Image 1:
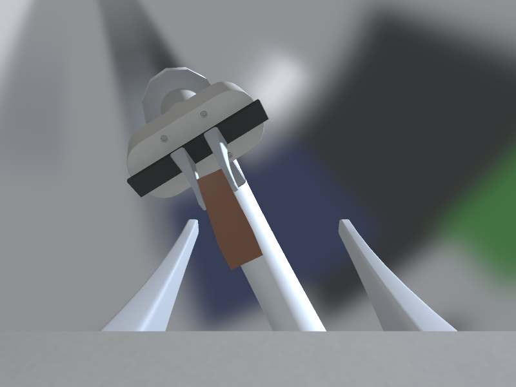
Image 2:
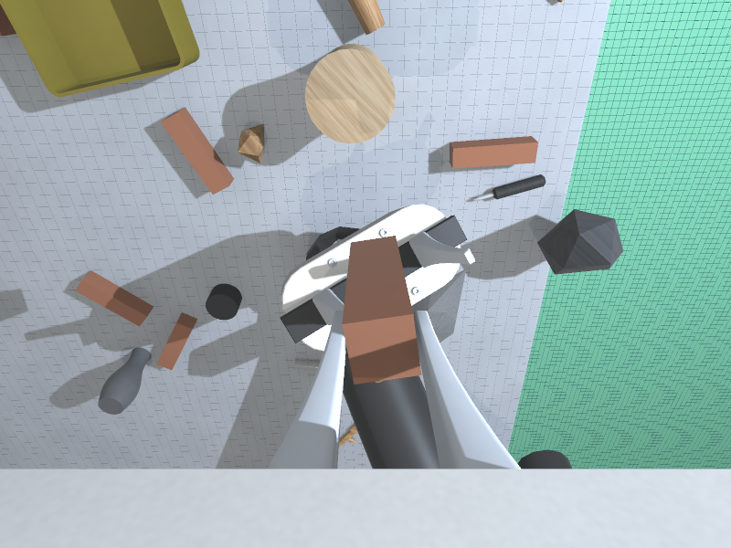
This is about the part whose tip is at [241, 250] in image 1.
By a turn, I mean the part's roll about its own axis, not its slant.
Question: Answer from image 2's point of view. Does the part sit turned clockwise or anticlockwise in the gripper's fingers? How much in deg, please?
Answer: anticlockwise, 9.2 degrees
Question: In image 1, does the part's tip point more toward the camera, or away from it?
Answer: toward
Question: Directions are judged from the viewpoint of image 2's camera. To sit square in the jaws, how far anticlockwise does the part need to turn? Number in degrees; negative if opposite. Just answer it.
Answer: -9.2
